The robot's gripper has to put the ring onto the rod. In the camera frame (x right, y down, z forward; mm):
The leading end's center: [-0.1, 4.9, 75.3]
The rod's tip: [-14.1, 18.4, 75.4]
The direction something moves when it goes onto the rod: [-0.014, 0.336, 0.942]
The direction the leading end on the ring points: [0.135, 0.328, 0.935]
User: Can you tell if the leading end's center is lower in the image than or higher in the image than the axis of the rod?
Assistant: higher

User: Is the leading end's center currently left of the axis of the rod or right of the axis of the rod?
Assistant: right

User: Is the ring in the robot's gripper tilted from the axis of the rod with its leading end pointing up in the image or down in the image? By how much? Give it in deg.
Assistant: 0°

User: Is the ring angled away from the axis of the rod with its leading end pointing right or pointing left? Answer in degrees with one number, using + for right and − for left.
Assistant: 9
